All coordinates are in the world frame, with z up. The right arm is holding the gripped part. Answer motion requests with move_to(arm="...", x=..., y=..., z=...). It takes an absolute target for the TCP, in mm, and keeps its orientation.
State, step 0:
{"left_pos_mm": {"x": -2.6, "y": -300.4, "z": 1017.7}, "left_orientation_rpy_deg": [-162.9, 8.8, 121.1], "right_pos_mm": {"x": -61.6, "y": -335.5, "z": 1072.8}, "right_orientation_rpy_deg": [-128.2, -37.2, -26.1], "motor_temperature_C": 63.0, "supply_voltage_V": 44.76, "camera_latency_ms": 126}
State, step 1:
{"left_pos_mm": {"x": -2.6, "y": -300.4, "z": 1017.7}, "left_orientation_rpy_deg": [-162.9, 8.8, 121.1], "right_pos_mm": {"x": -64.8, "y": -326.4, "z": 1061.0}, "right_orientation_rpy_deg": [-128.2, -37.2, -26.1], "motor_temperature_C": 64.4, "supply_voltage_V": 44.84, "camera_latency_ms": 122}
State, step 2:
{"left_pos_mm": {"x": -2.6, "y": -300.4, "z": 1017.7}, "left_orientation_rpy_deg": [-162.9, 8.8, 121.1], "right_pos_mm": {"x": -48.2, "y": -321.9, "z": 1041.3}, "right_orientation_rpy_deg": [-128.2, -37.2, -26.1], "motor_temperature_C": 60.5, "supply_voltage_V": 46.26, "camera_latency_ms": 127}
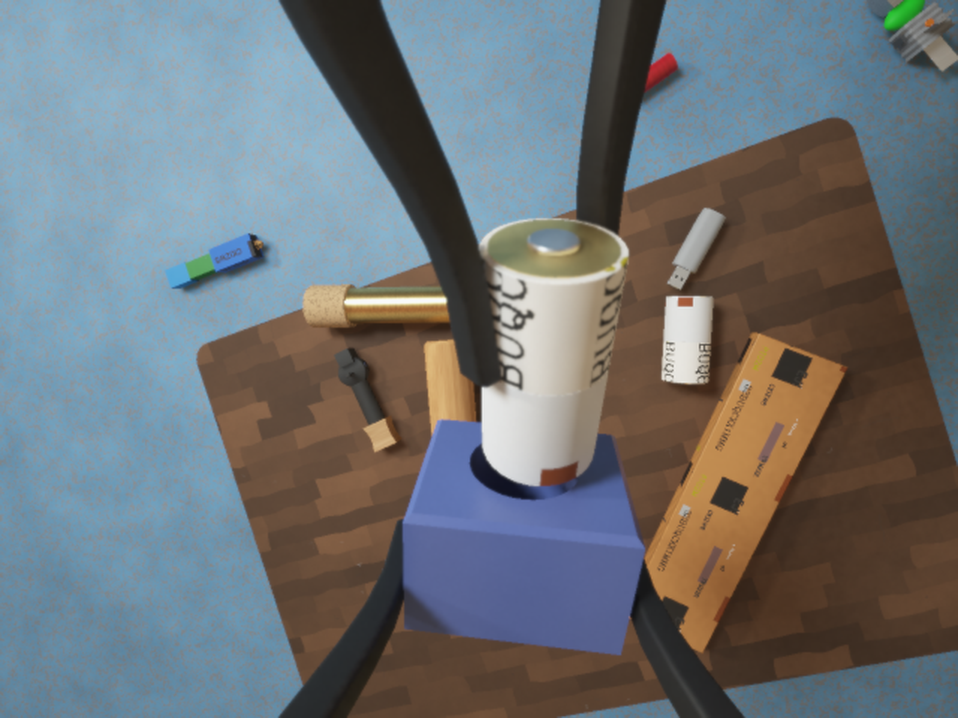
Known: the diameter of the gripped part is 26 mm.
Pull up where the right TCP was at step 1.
{"x": -64.8, "y": -326.4, "z": 1061.0}

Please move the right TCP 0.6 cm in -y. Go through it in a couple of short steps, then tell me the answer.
Now at {"x": -48.2, "y": -321.9, "z": 1041.3}
Move by {"x": 0.0, "y": -6.0, "z": 0.0}
x: -48.2 + 0.0 = -48.2
y: -321.9 - 6.0 = -327.9
z: 1041.3 + 0.0 = 1041.3
=> move_to(arm="right", x=-48.2, y=-327.9, z=1041.3)
